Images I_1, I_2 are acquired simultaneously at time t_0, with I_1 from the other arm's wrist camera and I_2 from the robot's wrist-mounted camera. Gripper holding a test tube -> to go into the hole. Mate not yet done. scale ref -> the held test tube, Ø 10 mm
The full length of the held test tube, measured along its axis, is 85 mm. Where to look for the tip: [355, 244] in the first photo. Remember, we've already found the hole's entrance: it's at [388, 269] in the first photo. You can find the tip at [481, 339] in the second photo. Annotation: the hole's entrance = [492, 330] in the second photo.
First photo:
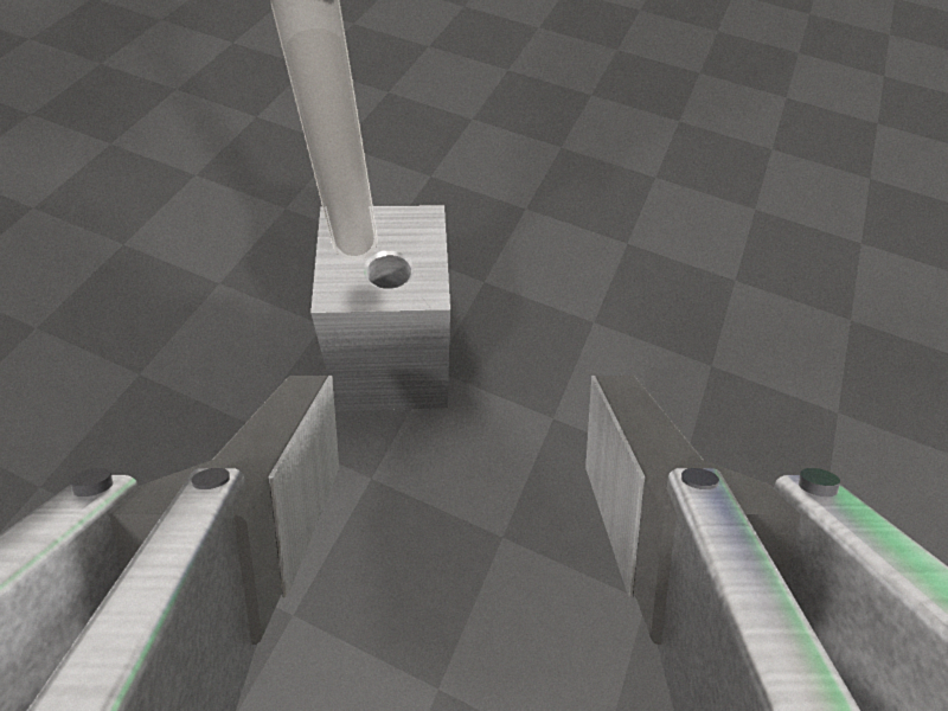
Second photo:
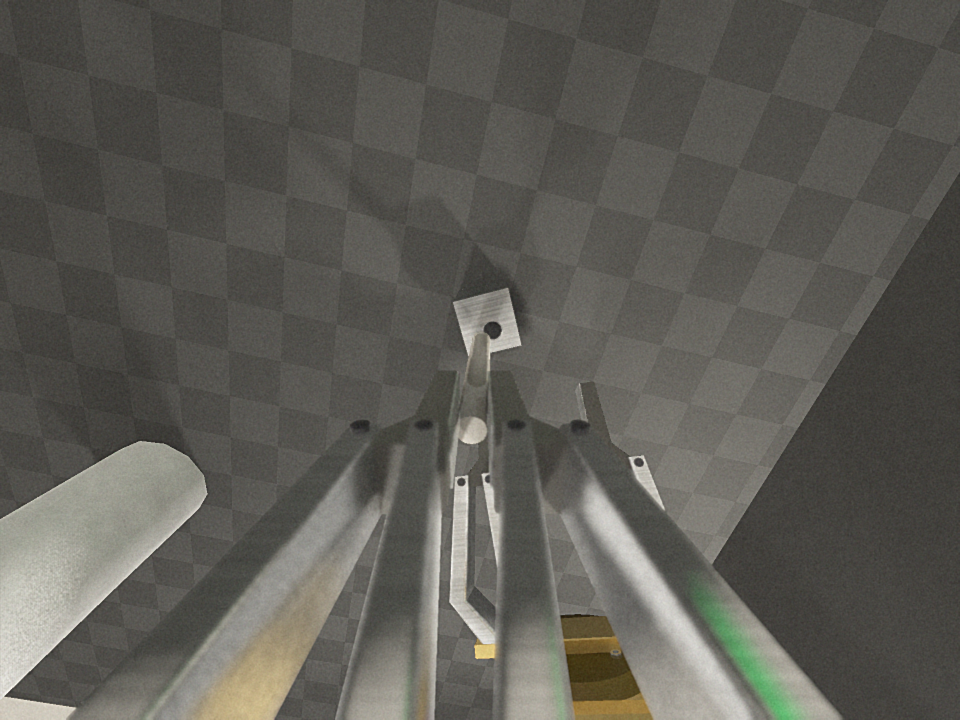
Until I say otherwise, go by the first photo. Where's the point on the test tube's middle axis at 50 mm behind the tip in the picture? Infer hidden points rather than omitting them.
[311, 30]
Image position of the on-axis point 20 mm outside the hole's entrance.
[382, 206]
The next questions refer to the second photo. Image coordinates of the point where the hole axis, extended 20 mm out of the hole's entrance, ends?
[493, 341]
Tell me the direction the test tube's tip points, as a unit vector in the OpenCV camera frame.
[0.04, -0.38, 0.92]
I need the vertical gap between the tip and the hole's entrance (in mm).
9 mm
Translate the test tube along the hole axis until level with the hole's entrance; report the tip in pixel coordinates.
[481, 335]
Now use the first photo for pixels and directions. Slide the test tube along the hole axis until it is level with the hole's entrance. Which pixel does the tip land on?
[360, 273]
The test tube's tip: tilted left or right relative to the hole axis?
Right
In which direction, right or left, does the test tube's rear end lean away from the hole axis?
Left
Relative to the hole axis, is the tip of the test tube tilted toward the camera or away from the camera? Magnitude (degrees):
Away, 2°
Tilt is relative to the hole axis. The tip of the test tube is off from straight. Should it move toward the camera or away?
toward
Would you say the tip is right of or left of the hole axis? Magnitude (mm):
Left, 7 mm
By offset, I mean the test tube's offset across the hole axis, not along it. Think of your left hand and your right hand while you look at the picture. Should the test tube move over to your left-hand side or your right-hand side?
It should move over to the right-hand side.
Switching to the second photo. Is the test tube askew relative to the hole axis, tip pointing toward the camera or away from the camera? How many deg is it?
Toward, 3°
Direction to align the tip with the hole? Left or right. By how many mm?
Right, 6 mm
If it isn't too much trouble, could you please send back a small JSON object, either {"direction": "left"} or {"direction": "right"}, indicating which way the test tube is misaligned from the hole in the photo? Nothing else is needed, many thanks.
{"direction": "left"}
